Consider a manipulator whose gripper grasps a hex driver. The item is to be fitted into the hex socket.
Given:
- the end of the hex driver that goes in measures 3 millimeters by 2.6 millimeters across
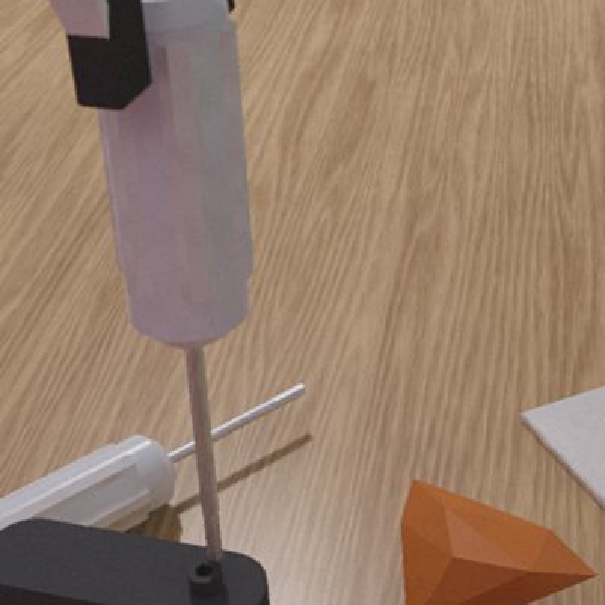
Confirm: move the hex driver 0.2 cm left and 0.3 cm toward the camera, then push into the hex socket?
No. Tilt the hex driver's tail end 2° toward the camera, pivoting on its tip. Turn it 3° counterclockwise, as seen from its tail end. Then make that move, and push it straight in.
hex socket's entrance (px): [204, 570]
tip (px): [215, 556]
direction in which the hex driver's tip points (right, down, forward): [0.04, 0.87, 0.49]

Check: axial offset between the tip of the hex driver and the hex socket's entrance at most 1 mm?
yes
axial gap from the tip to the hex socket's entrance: 0.0 cm
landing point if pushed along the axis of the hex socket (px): [215, 557]
